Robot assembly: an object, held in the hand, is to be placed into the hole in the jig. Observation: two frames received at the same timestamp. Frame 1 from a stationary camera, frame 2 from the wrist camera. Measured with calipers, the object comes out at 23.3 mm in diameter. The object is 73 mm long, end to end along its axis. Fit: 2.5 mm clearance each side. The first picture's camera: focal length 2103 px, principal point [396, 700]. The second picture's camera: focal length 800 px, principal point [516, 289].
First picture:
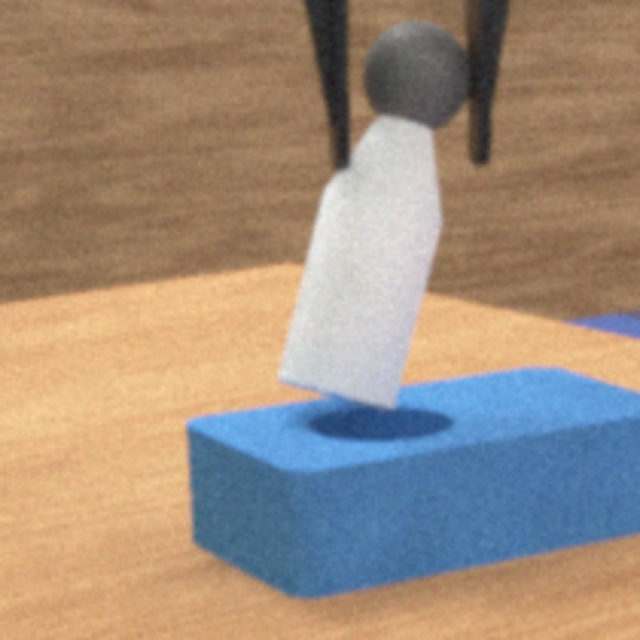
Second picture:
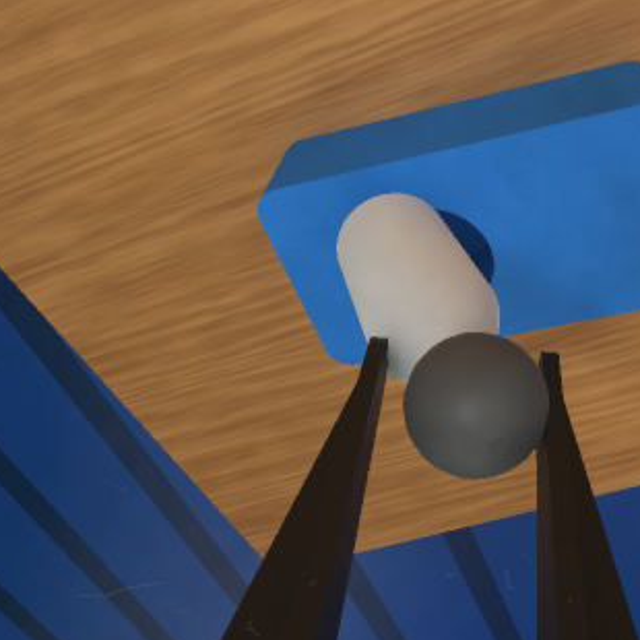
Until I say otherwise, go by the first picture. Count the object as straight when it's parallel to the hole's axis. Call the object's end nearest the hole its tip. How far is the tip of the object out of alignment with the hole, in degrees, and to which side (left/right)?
16 degrees, left
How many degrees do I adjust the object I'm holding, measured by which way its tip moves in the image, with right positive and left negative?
16°
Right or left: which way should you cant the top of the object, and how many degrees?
Left, 16 degrees
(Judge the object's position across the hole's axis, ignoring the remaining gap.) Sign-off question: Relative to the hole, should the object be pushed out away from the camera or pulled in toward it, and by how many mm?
In toward the camera, 5.5 mm
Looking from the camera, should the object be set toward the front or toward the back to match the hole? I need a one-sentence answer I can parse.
It should be set toward the front.
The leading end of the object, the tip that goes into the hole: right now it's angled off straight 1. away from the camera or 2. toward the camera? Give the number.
2
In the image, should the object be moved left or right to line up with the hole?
Right
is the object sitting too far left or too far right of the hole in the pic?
too far left
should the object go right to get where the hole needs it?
yes
